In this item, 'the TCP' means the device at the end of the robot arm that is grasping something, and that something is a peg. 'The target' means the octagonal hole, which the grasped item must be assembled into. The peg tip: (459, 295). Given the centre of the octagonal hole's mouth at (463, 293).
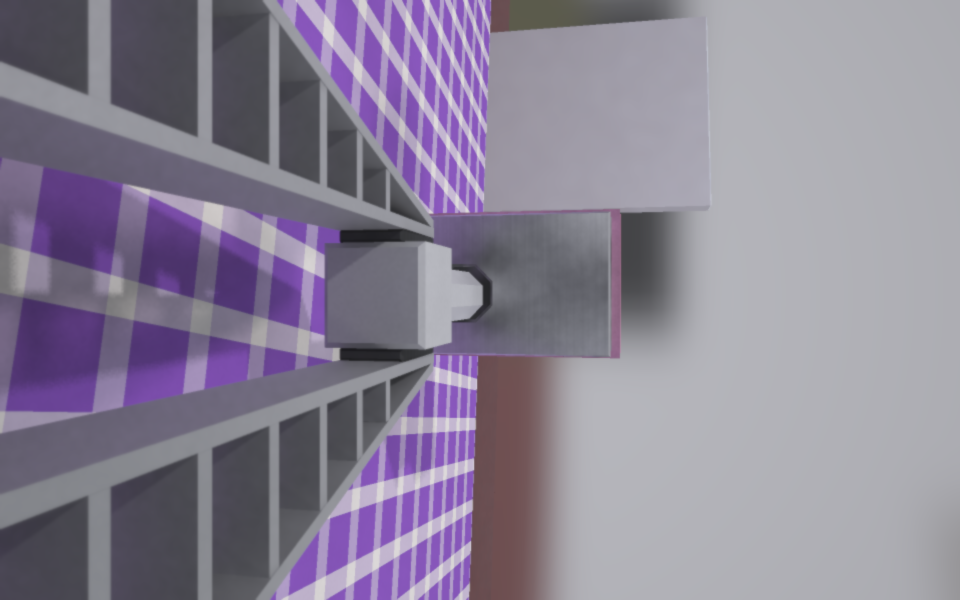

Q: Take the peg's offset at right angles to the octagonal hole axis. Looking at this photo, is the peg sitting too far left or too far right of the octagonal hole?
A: It's sitting too far left.
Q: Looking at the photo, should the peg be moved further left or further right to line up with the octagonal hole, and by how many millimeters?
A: Further right, 1 mm
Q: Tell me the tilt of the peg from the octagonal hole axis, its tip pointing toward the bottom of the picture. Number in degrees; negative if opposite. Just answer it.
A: 1.4
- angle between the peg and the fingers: 0.0°
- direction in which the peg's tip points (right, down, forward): [0.20, 0.00, 0.98]
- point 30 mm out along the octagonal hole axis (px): (432, 296)
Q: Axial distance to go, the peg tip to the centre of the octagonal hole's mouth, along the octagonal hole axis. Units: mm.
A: Hard to tell when looking along the axis: probably 0 to 16 mm. A look from the side would settle it.
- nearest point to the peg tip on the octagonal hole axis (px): (463, 293)
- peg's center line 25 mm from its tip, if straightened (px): (434, 298)
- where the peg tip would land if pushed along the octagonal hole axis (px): (460, 295)
